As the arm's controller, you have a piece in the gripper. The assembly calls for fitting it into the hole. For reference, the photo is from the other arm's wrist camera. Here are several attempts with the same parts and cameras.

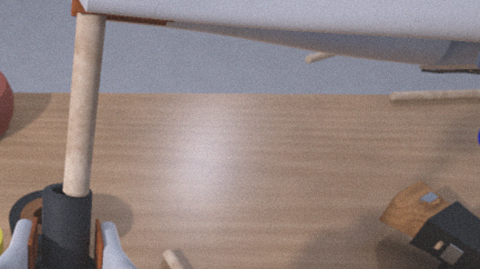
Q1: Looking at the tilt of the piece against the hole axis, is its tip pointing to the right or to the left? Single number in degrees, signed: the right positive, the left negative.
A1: -3
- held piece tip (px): (75, 194)

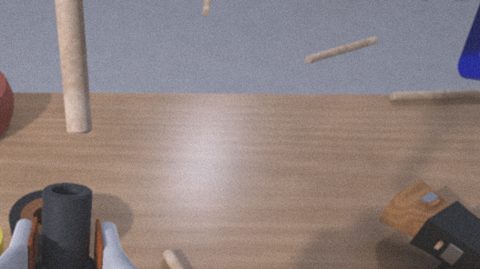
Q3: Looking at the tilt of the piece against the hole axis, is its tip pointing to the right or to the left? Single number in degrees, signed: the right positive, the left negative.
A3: 7
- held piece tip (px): (79, 133)

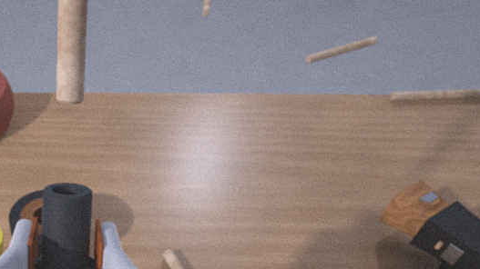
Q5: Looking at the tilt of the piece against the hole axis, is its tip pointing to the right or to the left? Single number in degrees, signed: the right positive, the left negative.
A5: 0
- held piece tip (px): (70, 102)

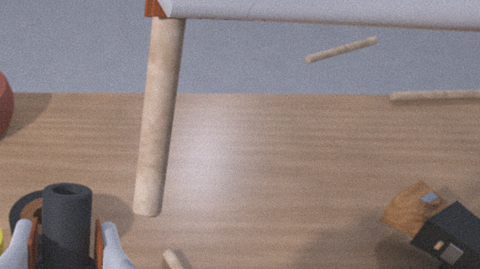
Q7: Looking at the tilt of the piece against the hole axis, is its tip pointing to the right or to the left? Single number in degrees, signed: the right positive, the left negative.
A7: -1
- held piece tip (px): (146, 213)

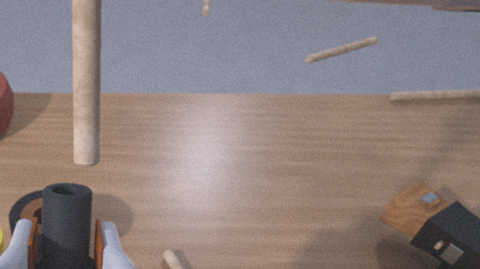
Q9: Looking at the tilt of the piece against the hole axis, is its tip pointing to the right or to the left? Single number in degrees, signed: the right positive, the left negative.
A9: 3
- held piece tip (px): (86, 164)

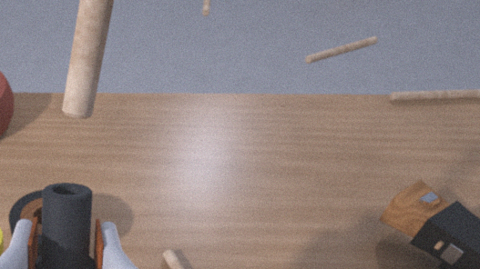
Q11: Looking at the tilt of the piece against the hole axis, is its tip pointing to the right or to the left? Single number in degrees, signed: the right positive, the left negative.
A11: -8
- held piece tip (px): (76, 115)
